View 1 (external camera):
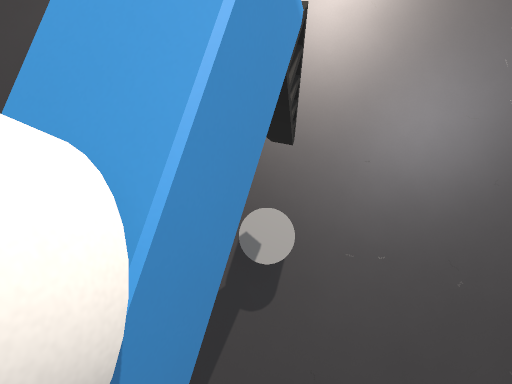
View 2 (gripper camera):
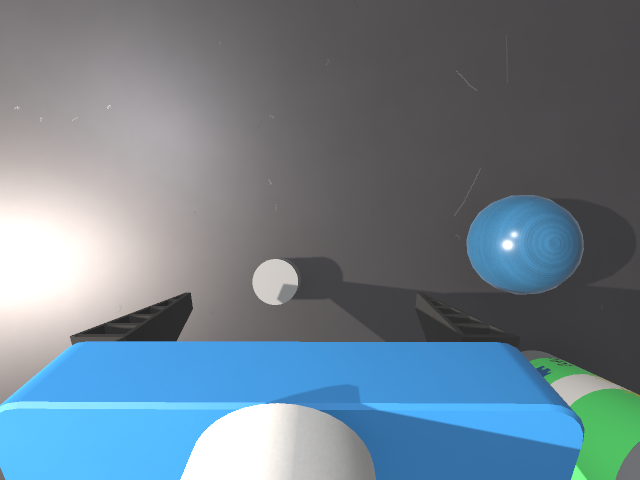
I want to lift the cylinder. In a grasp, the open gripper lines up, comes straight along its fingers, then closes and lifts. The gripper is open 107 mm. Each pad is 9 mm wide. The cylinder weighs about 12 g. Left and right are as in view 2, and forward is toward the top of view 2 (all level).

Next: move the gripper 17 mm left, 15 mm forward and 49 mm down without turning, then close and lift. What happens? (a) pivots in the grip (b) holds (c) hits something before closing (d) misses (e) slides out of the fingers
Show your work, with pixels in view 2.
Open fingertips: (196, 265) and (366, 265)
Their height above the table: 8 mm
Way in: clear.
The fingers overlap it by 17 mm from their tips.
Width at the pads: 26 mm
Once gripped, the pads press on it head-on.
Weight: about 12 g
Center of mass: (278, 280)
The pads can hold that.
Answer: b

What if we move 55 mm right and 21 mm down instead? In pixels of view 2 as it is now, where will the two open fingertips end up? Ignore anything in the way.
(308, 295) and (508, 295)

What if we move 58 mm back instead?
(190, 424) and (417, 426)
